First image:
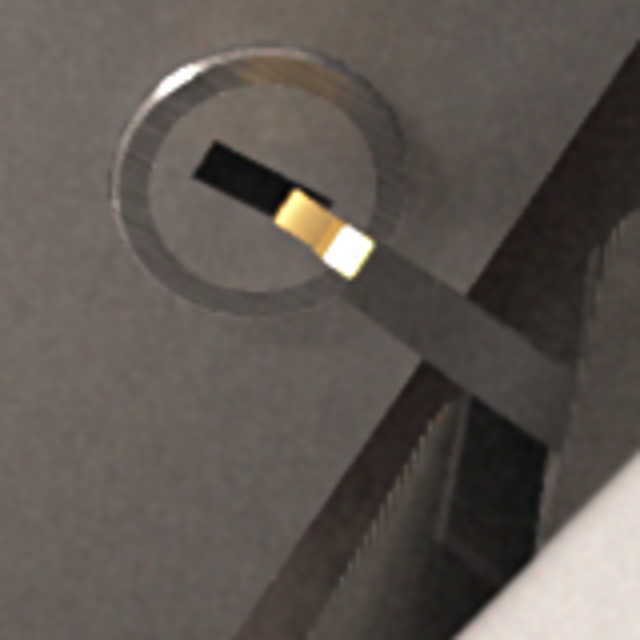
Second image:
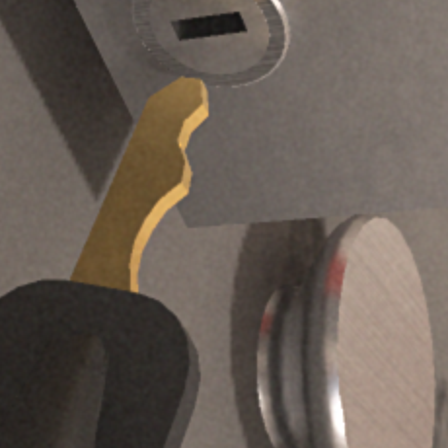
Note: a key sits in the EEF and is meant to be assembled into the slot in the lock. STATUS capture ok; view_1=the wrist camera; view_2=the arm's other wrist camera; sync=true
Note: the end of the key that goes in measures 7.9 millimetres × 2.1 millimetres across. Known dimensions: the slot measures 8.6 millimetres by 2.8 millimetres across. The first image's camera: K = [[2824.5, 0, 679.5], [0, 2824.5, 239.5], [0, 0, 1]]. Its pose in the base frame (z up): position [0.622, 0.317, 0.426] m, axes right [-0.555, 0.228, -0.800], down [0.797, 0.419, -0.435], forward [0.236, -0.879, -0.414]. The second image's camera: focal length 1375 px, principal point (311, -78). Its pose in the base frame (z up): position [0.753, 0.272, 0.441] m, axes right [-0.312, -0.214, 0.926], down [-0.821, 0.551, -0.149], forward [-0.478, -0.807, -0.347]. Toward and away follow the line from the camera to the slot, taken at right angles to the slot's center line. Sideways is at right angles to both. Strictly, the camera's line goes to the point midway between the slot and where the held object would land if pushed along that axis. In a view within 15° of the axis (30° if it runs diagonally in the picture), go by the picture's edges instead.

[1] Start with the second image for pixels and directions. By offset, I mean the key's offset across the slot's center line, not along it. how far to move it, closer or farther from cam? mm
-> closer, 1.8 mm
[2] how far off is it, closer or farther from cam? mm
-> farther, 1.8 mm
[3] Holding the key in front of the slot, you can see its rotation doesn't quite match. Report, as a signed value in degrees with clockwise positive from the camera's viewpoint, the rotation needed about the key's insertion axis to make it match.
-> -7 degrees
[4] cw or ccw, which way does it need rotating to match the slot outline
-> ccw
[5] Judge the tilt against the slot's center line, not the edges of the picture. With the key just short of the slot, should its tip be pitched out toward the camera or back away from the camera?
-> Back away from the camera
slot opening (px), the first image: (263, 189)
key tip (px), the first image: (299, 213)
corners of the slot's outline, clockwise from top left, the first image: (214, 139), (335, 201), (311, 238), (190, 176)
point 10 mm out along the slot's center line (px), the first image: (280, 258)
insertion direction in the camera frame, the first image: [-0.23, -0.42, 0.88]
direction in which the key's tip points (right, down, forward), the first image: [-0.49, -0.28, 0.82]
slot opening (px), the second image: (208, 25)
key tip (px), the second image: (194, 83)
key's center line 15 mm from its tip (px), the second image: (143, 205)
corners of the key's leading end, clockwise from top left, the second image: (181, 76), (200, 79), (207, 90), (187, 88)
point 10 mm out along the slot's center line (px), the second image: (182, 84)
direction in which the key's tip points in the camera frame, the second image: [0.29, -0.75, 0.59]
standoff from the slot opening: 7.4 mm
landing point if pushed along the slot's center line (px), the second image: (212, 41)
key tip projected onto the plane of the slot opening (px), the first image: (286, 164)
